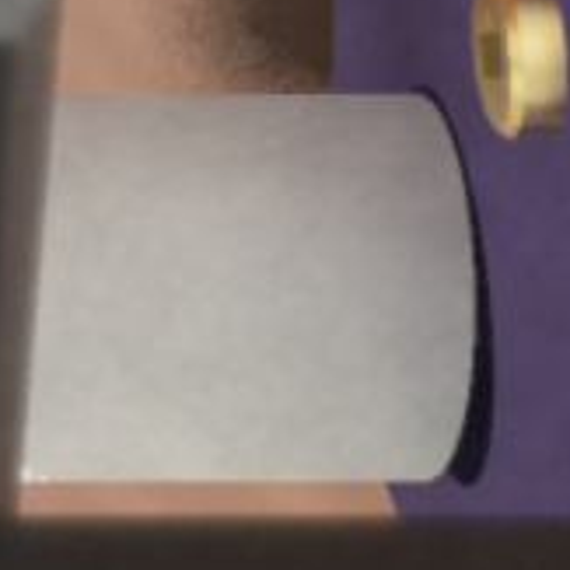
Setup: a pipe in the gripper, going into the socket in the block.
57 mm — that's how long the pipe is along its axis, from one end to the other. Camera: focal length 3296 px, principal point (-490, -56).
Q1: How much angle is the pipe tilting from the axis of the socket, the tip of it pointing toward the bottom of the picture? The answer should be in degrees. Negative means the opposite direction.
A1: 4.7
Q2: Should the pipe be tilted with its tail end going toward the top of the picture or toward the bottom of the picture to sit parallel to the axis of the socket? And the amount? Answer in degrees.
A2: 4.7 degrees down
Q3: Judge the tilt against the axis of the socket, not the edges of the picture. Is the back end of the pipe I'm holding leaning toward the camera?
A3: Yes.
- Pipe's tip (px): (418, 285)
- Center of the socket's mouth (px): (442, 284)
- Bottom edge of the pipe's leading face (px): (424, 479)
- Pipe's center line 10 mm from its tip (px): (168, 285)
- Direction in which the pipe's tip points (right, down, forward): [1.00, 0.00, 0.00]
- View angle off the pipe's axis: 74.7 degrees
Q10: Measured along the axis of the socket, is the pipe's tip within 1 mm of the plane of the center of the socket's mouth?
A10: Yes
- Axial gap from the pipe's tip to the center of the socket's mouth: 1 mm
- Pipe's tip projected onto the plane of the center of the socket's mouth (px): (442, 283)
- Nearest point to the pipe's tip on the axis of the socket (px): (418, 286)
